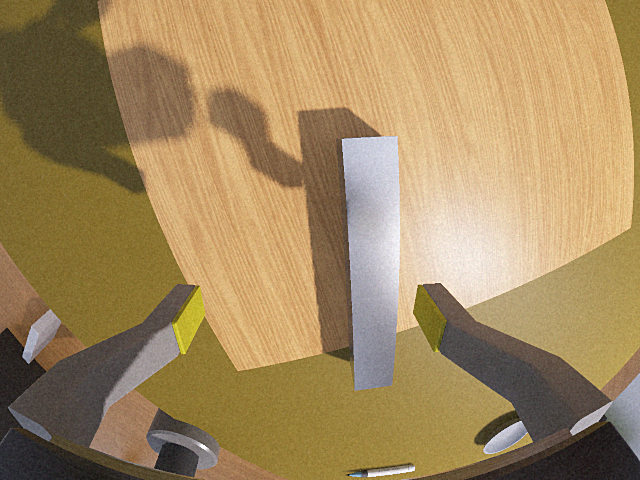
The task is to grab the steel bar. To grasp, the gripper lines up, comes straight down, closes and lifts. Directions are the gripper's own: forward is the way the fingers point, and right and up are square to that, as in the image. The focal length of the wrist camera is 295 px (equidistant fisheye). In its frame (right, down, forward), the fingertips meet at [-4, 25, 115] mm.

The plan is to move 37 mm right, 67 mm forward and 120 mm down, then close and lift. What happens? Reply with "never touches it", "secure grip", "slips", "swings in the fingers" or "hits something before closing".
never touches it
